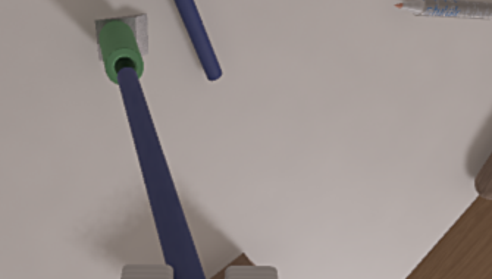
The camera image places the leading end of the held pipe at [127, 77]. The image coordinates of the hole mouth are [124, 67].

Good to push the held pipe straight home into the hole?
Yes. It's lined up and straight, so guide it straight in.
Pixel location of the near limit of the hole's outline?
[121, 57]
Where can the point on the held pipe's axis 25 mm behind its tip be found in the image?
[137, 109]
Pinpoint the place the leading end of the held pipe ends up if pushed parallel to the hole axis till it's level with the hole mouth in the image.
[124, 67]
